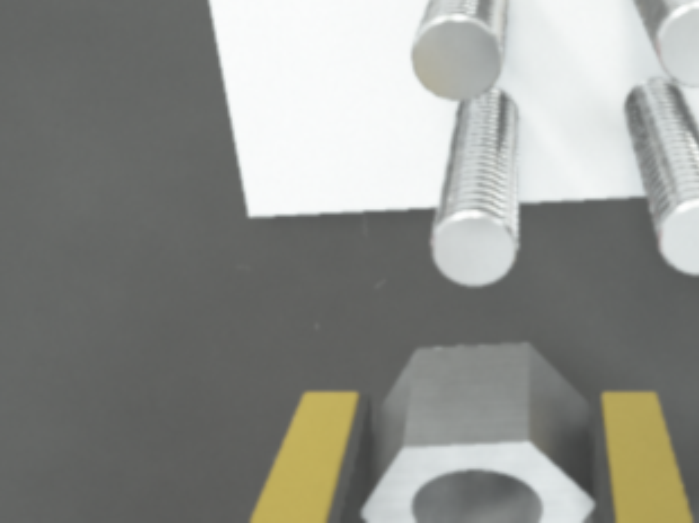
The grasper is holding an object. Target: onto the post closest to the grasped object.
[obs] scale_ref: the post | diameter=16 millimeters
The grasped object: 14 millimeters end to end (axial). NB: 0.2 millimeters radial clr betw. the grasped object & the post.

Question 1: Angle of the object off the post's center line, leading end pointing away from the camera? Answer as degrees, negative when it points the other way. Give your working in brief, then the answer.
If it were straight, the object would be seen about 45° from end-on
It's seen about 55° from end-on
Its tail end leans 55 - 45 = 10° away from the camera, so its leading end points towards the camera
Answer: -10
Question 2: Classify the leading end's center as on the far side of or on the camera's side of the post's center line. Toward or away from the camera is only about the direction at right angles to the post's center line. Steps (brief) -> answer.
Leading end at [482, 406], post at [473, 251]
Gap along the axis ≈ 33.3 mm
Pushed straight on, it lands at [492, 257]
Its miss has a component of 5.3 px away from the camera
Scale that way ≈ 4.78 px/mm
Offset = 5.3 / 4.78 = 1.1 mm
Answer: far side
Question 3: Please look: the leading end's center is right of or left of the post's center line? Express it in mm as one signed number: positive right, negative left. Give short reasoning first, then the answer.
Leading end at [482, 406], post at [473, 251]
Gap along the axis ≈ 33.3 mm
Pushed straight on, it lands at [492, 257]
Its miss has a component of 18.8 px right
Scale that way ≈ 5.58 px/mm
Offset = 18.8 / 5.58 = 3.4 mm
Answer: 3.4
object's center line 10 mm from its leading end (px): [478, 479]
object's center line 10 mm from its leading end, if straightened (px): [478, 470]
